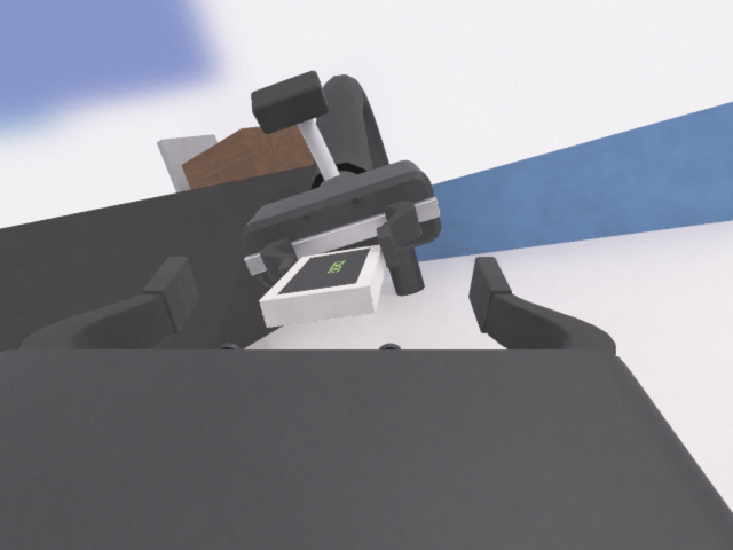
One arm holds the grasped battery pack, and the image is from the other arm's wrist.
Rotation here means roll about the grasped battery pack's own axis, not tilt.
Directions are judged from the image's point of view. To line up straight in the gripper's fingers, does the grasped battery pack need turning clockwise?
no

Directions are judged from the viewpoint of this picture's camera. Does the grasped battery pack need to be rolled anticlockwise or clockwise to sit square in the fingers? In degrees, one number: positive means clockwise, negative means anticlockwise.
-7

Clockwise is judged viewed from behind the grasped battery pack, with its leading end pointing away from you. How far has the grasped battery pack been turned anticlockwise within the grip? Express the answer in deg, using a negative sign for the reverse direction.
7

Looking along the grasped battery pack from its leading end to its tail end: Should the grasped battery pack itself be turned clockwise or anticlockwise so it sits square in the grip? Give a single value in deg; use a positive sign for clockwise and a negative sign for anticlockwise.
-7
